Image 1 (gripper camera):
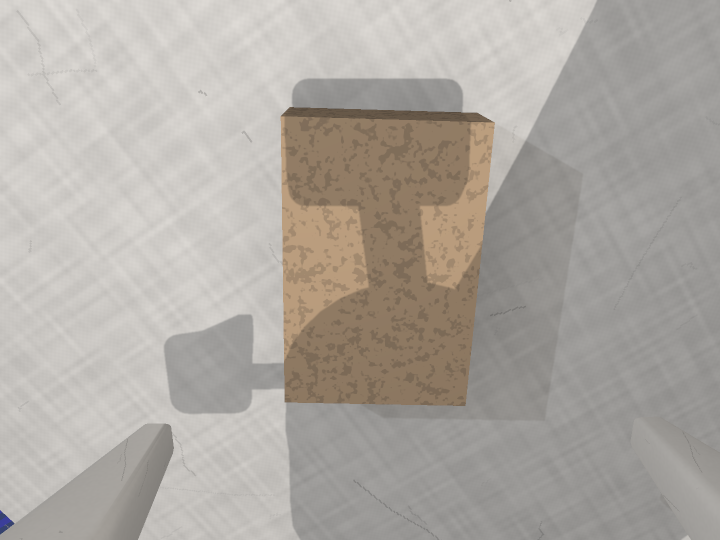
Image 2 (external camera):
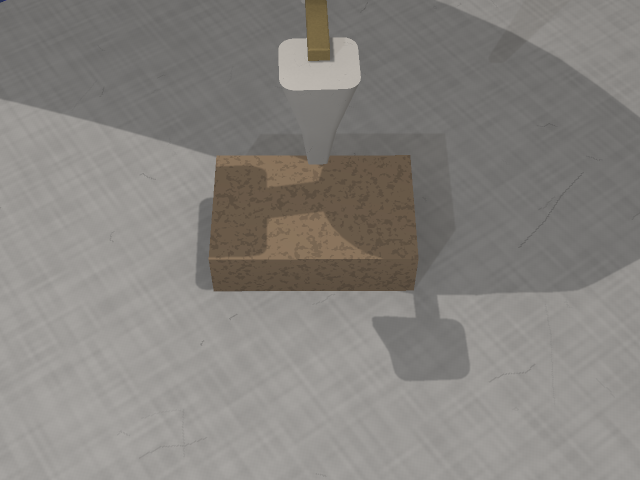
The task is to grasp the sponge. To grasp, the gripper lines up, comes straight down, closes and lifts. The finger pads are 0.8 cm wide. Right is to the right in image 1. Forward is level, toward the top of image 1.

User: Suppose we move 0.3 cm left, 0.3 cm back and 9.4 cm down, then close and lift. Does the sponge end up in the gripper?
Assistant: No
